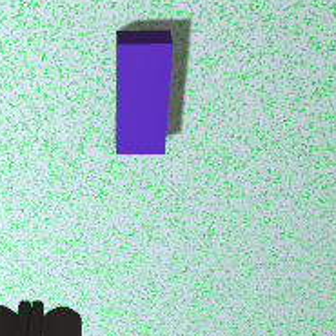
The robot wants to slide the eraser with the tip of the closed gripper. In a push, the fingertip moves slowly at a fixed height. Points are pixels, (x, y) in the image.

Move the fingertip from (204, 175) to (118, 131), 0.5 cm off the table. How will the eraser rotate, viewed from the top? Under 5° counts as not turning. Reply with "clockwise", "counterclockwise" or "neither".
clockwise
